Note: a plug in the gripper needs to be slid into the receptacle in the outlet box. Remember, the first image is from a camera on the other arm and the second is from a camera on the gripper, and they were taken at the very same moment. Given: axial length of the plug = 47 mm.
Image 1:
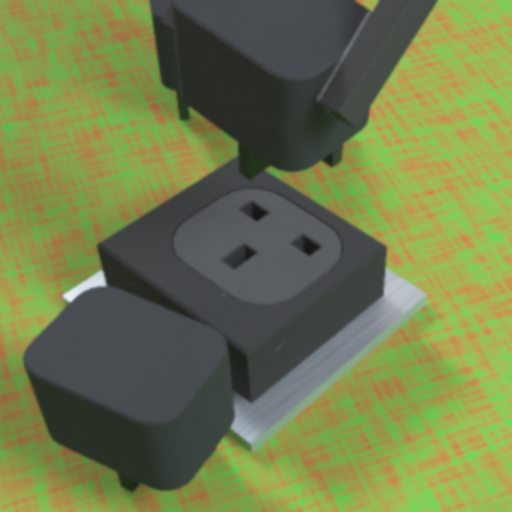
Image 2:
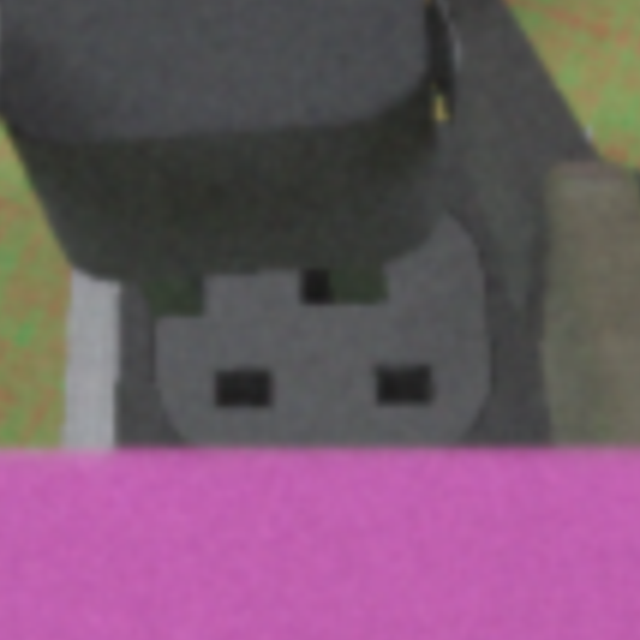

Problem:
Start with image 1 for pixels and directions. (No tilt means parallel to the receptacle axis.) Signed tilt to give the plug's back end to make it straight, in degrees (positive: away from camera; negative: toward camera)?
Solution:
+7°
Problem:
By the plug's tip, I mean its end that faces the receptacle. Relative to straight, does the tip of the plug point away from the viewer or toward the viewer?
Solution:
away
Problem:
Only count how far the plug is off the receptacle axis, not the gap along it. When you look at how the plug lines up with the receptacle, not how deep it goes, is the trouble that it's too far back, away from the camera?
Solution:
No
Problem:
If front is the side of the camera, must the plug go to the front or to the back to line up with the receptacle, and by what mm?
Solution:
To the back, 2.5 mm.
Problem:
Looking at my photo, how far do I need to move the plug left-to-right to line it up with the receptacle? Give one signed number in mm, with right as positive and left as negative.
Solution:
-6.2 mm
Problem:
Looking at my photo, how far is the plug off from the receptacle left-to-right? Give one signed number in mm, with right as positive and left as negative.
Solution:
+6.2 mm
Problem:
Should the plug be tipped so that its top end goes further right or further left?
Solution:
left
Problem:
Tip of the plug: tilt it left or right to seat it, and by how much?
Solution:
Right by 2°
